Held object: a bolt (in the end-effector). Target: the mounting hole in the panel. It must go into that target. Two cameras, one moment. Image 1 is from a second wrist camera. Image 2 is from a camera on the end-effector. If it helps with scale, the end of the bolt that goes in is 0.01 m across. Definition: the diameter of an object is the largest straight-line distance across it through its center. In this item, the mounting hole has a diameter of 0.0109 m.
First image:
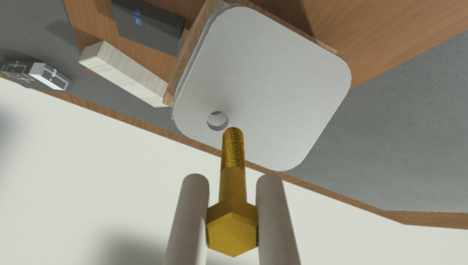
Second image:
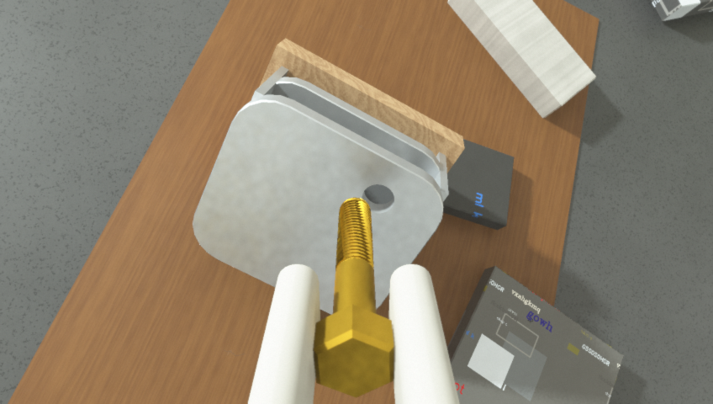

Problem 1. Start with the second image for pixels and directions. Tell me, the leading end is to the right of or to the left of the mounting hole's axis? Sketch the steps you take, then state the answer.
Leading end at (355, 211), mounting hole at (378, 199)
Gap along the axis ≈ 12.8 mm
Pushed straight in, it lands at (360, 191)
Its miss has a component of 19.2 px to the left
Scale that way ≈ 3.01 px/mm
Offset = 19.2 / 3.01 = 6.4 mm
Answer: left

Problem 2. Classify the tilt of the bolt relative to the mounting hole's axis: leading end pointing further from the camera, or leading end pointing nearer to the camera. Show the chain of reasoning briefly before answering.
Leading end at (355, 211)
50 mm back along its center line: (354, 318)
If it were straight, that would be at (325, 322)
The difference has a component of 9.1 px nearer to the camera
At about 3.41 px/mm, that's 9.1 / 3.41 = 2.7 mm
Its tail end leans asin(2.7 / 50) = 3° that way, so its leading end points further from the camera
Answer: further

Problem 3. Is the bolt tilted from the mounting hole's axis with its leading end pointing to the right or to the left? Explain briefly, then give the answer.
Leading end at (355, 211)
50 mm back along its center line: (354, 318)
If it were straight, that would be at (325, 322)
The difference has a component of 27.1 px to the right
At about 4.54 px/mm, that's 27.1 / 4.54 = 6.0 mm
Its tail end leans asin(6.0 / 50) = 7° that way, so its leading end points to the left
Answer: left

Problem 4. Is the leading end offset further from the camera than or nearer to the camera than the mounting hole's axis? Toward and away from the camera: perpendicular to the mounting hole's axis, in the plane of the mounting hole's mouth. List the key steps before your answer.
The second image: leading end at (355, 211), mounting hole at (378, 199)
The first image: leading end at (233, 135), mounting hole at (217, 121)
Let g be the gap along the axis, d the offset away from the second image's camera, and s the offset to the right in the second image
s ≈ -6.4 mm
In the second image it looks 4.9 mm out along the axis: 0.48 g + 0.88 d + 0.04 s = 4.9
In the first image it looks 8.1 mm out along the axis: 0.4 g - 0.86 d - 0.31 s = 8.1
Solving: g = 12.8 mm, d = -1.1 mm
Answer: nearer
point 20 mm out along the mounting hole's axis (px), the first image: (221, 138)
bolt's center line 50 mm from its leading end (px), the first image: (232, 205)
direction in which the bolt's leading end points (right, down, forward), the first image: [0.00, -0.46, 0.89]
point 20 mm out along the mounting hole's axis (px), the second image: (372, 231)
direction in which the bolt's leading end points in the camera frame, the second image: [0.00, -0.46, 0.89]
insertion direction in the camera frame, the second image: [0.13, -0.48, 0.87]
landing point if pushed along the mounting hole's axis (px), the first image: (229, 124)
